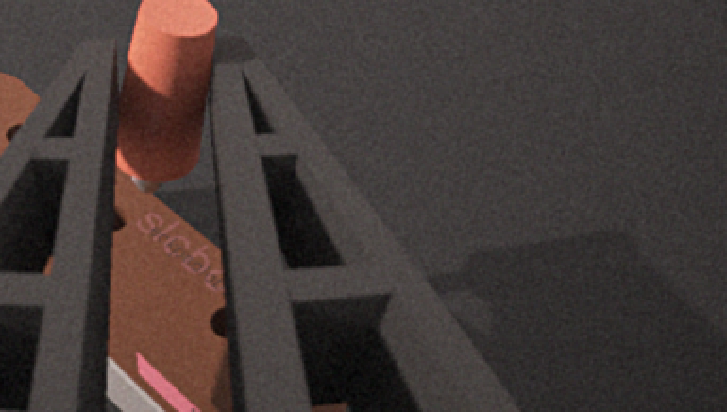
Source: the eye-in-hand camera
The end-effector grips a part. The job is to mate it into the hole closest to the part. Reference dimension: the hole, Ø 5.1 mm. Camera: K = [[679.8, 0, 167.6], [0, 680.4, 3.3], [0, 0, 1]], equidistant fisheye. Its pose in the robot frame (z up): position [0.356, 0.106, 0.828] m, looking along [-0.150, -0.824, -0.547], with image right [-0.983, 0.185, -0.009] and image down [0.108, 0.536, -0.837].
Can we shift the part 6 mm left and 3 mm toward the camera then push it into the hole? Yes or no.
No. Tilt the part's tail end 8 degrees left and 2 degrees away from the camera, pivoting on its leading end. Then make that move, and guide it straight in.
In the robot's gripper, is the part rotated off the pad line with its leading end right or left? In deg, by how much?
left, 8 degrees
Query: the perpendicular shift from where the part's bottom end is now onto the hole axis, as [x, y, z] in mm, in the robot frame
[6.0, 2.9, 0.0]
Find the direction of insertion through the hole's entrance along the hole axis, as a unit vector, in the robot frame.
[0.00, 0.00, -1.00]
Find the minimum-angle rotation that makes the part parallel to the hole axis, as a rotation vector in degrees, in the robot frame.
[3, 8, 0]
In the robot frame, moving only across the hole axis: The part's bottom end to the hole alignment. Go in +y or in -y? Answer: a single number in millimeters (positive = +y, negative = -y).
3
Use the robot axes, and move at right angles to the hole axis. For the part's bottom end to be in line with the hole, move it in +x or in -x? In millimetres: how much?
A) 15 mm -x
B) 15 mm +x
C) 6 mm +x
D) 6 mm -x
C
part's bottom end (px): [147, 186]
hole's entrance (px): [110, 218]
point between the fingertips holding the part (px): [163, 71]
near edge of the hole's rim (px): [111, 232]
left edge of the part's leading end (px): [137, 186]
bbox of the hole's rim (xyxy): [93, 205, 128, 232]
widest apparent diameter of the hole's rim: 35 px
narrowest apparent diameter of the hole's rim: 27 px
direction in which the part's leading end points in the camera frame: [-0.14, 0.82, 0.56]
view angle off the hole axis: 39 degrees
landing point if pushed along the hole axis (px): [147, 198]
